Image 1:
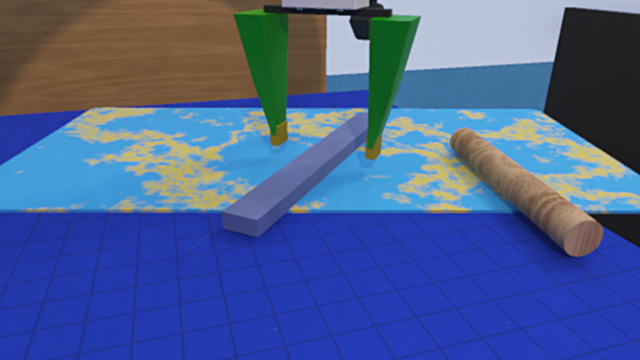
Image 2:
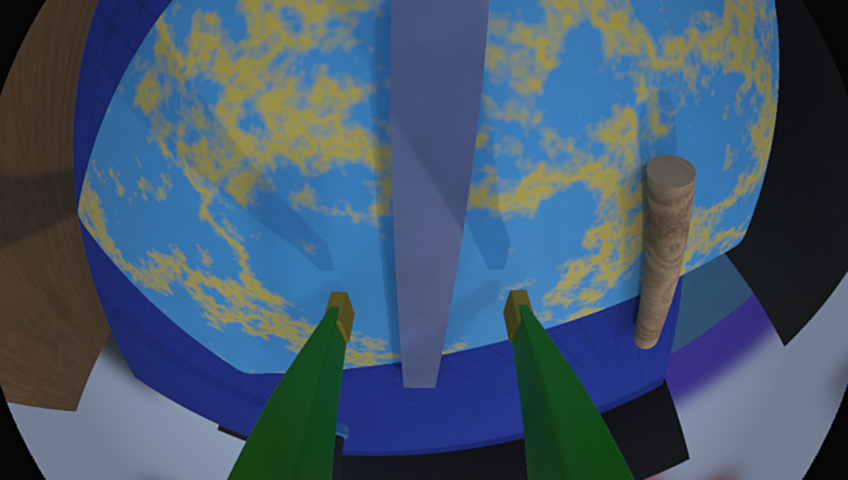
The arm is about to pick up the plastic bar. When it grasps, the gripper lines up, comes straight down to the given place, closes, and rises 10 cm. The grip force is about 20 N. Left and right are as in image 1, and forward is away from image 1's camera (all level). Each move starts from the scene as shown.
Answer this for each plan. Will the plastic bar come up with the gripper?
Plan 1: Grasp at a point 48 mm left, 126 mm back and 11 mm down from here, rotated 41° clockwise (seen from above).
No.
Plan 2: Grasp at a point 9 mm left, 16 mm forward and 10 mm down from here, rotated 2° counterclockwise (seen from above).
Yes.
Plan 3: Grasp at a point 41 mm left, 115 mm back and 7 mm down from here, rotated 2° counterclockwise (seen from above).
Yes.
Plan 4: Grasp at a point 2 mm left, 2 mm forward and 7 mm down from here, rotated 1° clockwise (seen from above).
Yes.
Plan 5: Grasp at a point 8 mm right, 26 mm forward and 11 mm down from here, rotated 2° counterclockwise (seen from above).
Yes.
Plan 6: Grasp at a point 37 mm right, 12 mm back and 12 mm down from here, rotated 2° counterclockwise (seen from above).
No.
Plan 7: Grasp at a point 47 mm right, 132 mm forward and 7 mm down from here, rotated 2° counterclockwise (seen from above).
Yes.
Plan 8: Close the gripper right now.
No.
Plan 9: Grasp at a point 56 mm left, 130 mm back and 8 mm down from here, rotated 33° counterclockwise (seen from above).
No.
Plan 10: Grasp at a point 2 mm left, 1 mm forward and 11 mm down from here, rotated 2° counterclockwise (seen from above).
Yes.
